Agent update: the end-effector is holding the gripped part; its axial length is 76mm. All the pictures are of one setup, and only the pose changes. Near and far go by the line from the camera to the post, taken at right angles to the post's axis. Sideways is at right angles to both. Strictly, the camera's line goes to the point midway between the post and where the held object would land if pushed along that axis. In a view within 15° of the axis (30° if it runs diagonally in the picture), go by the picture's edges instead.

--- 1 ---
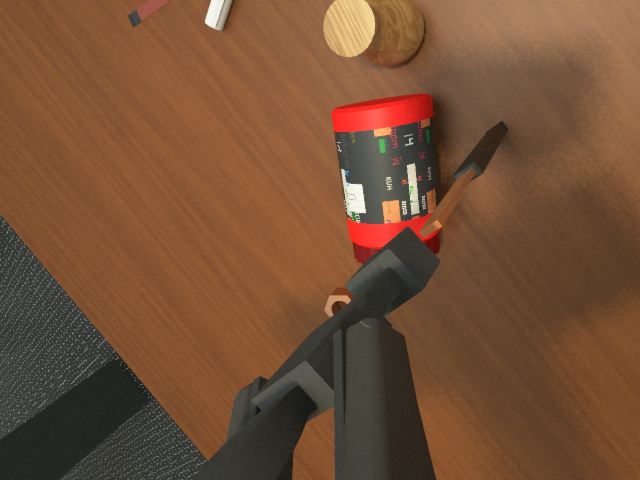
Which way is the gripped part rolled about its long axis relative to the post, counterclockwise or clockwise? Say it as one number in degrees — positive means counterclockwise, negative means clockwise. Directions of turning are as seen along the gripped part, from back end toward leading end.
+6.5
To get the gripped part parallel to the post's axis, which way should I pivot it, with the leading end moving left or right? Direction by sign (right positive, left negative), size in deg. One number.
-2.9
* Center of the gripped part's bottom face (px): (402, 261)
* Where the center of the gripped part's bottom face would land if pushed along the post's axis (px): (426, 227)
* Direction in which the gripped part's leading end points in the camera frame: [0.46, -0.41, 0.79]

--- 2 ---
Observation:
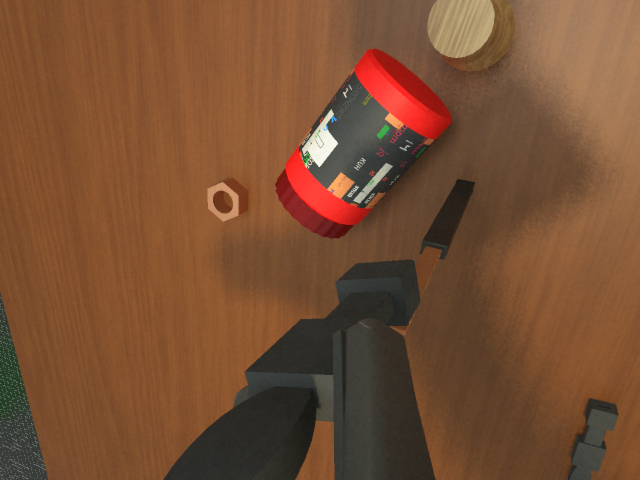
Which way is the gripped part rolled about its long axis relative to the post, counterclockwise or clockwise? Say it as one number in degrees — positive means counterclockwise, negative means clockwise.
+20.0
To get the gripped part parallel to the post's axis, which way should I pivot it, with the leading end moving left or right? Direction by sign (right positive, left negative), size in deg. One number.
-2.8
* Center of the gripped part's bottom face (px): (387, 282)
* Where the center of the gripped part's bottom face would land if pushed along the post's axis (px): (397, 266)
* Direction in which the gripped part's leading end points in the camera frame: [0.39, -0.29, 0.87]

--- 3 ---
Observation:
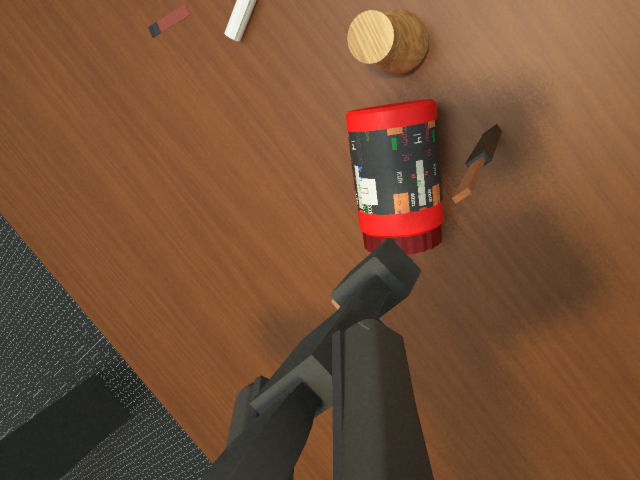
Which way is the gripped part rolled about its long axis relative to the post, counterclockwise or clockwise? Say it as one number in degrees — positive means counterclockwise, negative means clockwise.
+6.8
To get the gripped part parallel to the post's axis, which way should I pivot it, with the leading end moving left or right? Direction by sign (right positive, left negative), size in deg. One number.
0.0
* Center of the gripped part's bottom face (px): (384, 271)
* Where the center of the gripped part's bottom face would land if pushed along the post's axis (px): (427, 208)
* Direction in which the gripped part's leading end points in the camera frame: [0.37, -0.35, 0.86]

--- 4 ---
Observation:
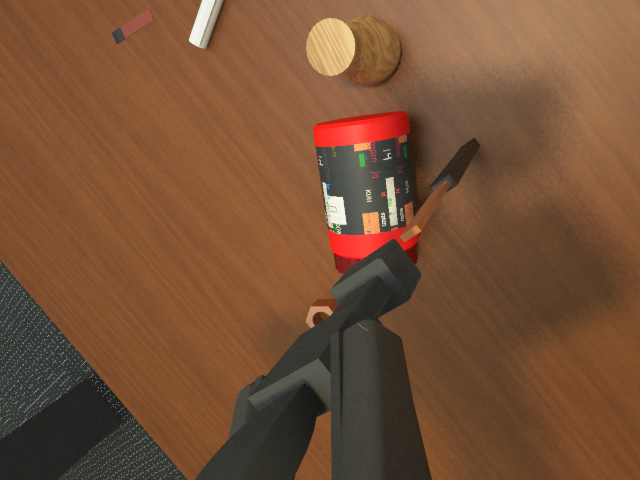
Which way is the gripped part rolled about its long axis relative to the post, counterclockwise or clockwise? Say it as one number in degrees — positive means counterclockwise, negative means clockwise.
0.0
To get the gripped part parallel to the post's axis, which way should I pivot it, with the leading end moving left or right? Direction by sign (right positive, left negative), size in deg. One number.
0.0
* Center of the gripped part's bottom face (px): (384, 271)
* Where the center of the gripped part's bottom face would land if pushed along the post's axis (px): (410, 233)
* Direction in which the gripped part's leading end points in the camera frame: [0.37, -0.35, 0.86]

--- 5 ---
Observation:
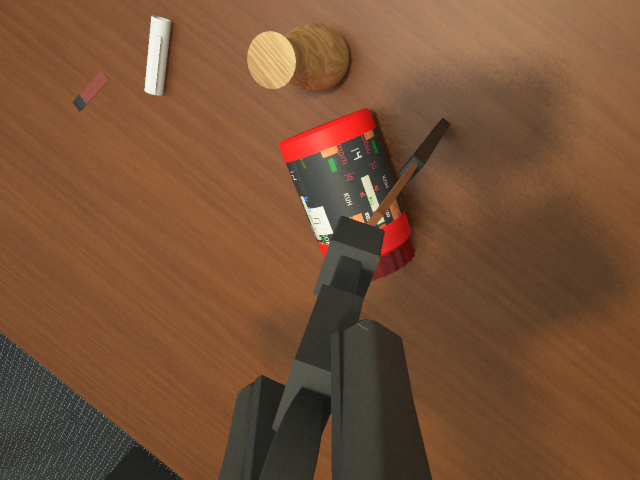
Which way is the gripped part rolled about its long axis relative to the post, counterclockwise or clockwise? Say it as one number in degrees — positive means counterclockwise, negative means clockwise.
+18.9
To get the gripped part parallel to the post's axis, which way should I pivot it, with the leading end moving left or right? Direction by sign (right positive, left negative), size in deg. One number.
+7.6
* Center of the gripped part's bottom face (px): (353, 248)
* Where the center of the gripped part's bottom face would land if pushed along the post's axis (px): (373, 221)
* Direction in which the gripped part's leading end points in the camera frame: [0.19, -0.48, 0.85]

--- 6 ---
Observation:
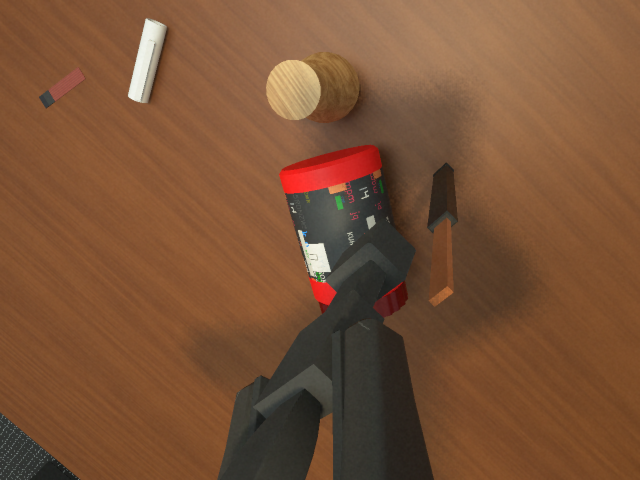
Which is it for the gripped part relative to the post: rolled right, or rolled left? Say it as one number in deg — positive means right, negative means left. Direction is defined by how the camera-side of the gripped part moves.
+0.1
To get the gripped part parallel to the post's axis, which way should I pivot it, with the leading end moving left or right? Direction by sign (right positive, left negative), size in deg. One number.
-5.0
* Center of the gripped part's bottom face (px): (378, 252)
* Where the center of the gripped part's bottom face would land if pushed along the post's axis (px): (382, 241)
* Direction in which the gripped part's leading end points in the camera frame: [0.33, -0.46, 0.82]

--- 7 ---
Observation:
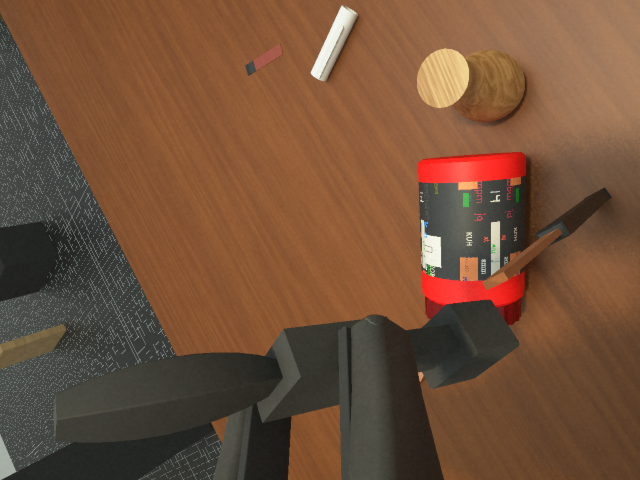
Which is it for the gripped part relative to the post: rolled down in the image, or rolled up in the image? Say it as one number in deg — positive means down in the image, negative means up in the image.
-13.5
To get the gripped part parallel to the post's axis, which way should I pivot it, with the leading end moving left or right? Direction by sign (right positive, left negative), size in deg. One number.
-19.9
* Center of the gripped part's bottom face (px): (481, 339)
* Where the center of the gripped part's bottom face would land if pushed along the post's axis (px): (512, 307)
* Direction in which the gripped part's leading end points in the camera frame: [0.83, -0.02, 0.55]

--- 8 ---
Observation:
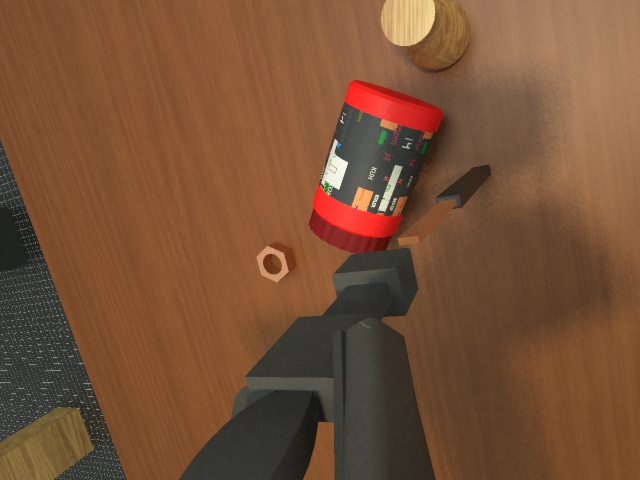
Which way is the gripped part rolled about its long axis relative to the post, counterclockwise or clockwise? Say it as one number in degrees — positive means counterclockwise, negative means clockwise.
+0.1
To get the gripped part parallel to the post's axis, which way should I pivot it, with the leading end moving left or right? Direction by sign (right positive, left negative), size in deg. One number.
+2.9
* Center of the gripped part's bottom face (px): (384, 272)
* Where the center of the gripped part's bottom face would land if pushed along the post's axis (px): (414, 241)
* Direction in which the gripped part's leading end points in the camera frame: [0.37, -0.35, 0.86]
